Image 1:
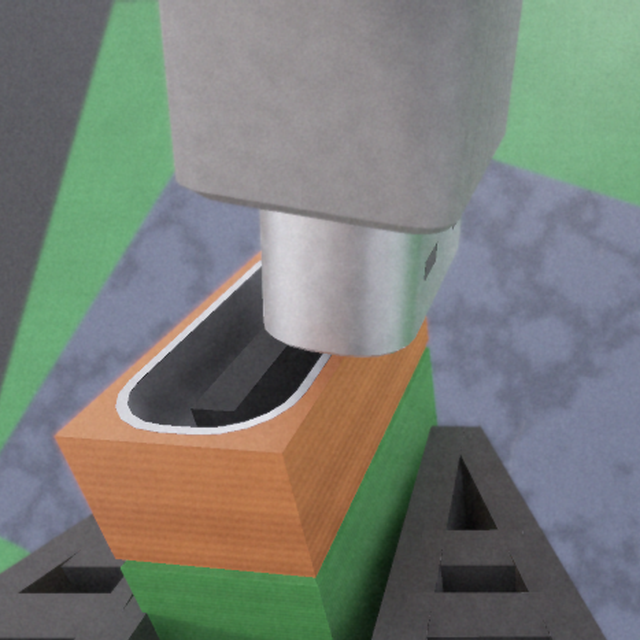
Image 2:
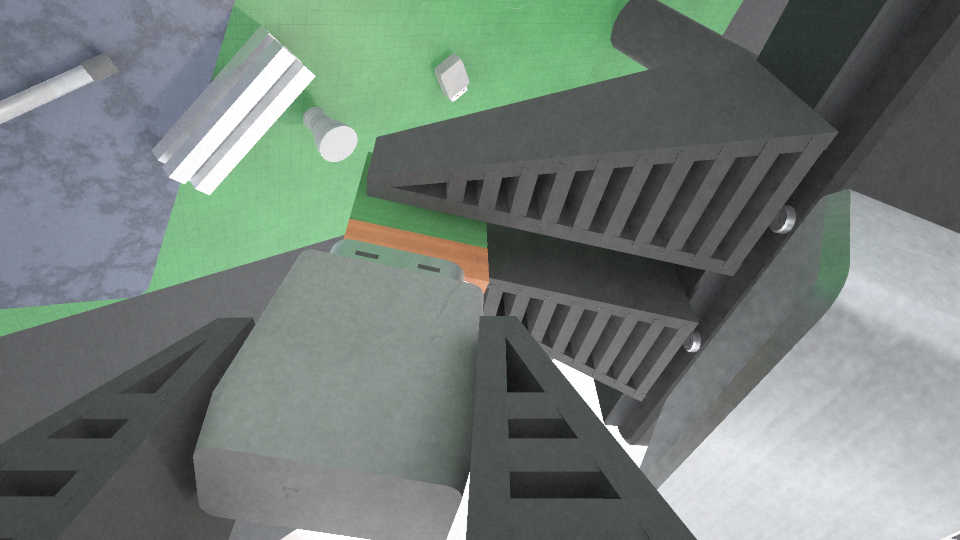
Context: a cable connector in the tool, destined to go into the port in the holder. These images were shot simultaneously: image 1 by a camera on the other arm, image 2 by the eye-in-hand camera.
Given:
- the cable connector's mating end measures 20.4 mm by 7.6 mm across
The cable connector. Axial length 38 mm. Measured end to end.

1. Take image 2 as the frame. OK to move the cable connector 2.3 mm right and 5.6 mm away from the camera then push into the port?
Not yet. Tilt the cable connector's back end 5 deg right and 9 deg away from the camera, pivoting on its tip. Roll it 3 deg clockwise, as seen from its back end. Then make that move, and slide it straight in.

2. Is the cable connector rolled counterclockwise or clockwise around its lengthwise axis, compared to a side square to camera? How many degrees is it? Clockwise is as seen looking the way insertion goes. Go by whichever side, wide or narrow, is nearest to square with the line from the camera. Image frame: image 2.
5 deg counterclockwise

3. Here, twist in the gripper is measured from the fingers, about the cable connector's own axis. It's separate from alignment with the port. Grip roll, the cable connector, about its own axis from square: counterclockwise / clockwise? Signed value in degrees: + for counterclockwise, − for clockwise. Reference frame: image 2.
-15
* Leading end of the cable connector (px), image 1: (377, 279)
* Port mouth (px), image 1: (278, 317)
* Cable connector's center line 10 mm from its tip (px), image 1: (386, 107)
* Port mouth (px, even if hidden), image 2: (410, 290)
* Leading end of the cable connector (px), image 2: (398, 270)
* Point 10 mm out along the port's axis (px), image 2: (404, 338)
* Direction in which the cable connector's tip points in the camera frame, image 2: [0.02, -0.55, 0.84]
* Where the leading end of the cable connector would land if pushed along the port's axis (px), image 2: (399, 263)
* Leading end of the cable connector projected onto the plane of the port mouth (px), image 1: (380, 299)
